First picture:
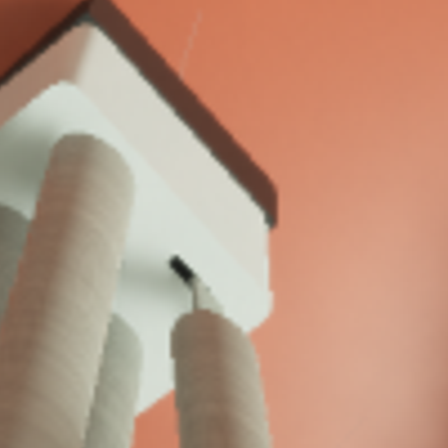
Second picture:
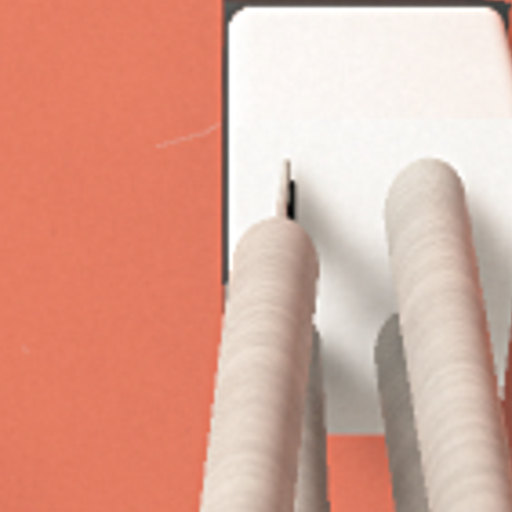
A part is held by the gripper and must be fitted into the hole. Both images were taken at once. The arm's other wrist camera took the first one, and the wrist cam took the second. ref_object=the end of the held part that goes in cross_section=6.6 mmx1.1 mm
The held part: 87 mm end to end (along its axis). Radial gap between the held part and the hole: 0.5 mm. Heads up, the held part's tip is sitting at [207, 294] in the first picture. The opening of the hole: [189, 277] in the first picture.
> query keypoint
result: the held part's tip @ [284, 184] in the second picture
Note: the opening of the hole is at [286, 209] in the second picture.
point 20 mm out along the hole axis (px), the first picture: [184, 355]
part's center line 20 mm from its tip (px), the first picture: [215, 364]
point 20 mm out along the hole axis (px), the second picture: [292, 312]
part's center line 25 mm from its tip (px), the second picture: [269, 314]
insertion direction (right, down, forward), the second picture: [0.00, -0.65, 0.76]
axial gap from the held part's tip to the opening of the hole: 0 mm
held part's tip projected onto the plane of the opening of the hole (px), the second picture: [284, 183]
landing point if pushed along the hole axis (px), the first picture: [207, 293]
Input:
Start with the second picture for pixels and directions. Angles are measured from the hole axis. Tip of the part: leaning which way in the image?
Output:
Right
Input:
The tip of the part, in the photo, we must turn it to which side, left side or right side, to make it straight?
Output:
left
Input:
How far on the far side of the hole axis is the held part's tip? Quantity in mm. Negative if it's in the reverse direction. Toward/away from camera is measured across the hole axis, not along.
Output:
-3
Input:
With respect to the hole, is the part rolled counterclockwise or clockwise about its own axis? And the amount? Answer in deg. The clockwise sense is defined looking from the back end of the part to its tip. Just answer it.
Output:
3° clockwise
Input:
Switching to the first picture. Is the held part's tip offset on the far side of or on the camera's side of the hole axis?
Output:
far side
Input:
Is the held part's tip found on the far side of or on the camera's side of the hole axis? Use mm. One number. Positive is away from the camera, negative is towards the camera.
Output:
2
